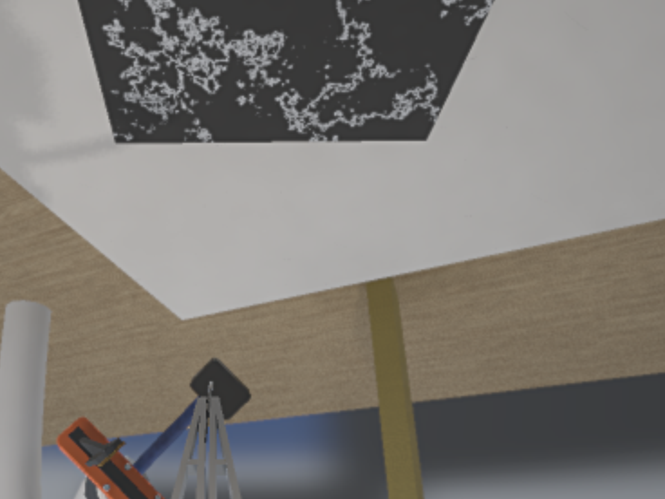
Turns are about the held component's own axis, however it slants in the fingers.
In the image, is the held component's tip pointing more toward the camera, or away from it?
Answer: away
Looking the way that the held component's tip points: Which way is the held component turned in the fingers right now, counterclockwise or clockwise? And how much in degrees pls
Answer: clockwise, 7°
